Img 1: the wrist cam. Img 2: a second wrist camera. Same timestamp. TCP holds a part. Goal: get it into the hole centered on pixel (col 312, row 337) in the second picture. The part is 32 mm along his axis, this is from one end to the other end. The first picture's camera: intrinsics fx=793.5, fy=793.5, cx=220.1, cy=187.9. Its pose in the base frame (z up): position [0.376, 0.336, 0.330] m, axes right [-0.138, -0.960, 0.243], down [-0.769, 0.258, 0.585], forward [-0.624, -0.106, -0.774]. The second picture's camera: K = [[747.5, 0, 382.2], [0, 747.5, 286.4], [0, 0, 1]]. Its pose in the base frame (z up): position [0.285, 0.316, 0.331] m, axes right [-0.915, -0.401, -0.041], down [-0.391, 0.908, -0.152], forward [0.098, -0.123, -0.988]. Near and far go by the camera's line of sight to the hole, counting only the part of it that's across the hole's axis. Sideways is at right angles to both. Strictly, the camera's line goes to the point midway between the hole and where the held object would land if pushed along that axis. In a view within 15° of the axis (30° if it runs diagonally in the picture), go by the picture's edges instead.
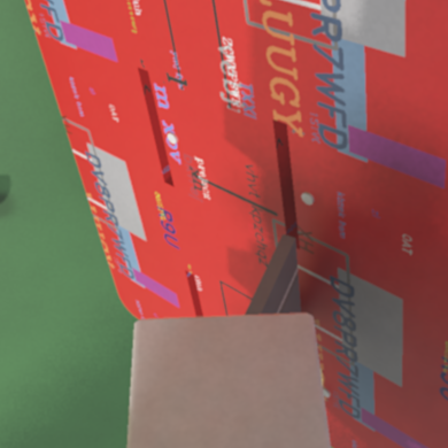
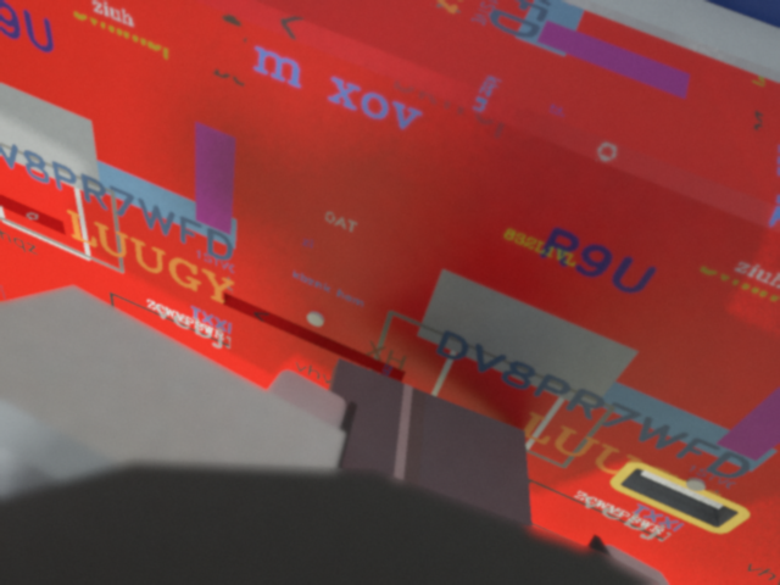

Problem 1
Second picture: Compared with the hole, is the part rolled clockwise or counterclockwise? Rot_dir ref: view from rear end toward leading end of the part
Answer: Clockwise
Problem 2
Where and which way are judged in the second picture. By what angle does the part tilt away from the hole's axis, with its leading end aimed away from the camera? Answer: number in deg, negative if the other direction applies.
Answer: 16
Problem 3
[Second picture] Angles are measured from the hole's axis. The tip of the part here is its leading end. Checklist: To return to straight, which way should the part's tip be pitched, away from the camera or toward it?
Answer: The tip should be pitched 16° toward the camera.
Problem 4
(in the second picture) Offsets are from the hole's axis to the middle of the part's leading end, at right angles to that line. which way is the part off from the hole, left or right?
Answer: right
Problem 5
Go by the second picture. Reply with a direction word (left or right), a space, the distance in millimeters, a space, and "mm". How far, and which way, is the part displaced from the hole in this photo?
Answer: right 16 mm
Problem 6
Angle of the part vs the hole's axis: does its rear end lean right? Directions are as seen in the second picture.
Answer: Yes
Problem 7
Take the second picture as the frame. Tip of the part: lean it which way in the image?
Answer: Right
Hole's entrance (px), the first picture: (287, 188)
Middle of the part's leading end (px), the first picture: (292, 275)
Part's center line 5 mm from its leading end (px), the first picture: (281, 301)
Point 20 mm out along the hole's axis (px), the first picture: (196, 265)
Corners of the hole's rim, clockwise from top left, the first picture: (272, 118), (286, 124), (300, 249), (287, 243)
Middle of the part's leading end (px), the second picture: (430, 400)
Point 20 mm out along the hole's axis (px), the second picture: (233, 473)
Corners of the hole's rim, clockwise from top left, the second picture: (223, 291), (406, 371), (401, 383), (223, 304)
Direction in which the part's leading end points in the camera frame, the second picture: [0.10, -0.56, 0.83]
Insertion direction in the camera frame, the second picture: [0.36, -0.68, 0.65]
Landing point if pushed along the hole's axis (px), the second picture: (436, 384)
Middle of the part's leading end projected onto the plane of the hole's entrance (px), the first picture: (301, 267)
